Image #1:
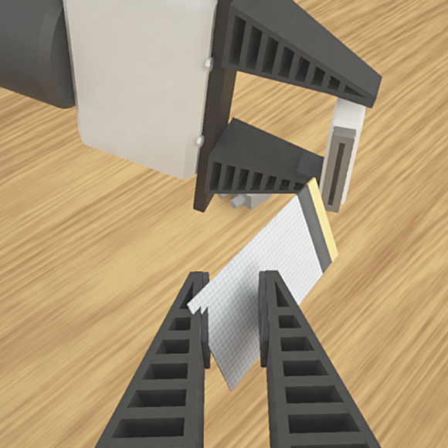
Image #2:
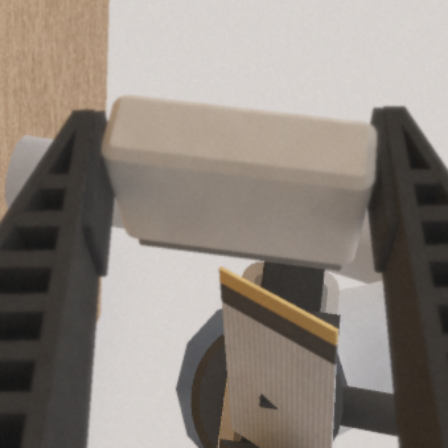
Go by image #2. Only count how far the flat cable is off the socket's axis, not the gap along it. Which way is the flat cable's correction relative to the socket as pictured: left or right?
Left
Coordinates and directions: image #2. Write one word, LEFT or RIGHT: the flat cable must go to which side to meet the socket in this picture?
LEFT
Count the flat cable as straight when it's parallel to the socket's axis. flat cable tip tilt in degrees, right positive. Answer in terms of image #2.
-2
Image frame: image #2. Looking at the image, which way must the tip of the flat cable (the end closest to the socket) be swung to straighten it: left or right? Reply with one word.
right
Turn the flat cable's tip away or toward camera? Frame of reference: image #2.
toward
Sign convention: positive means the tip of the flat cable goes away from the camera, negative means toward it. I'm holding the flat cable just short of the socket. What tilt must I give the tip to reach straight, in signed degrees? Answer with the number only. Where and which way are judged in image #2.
-19
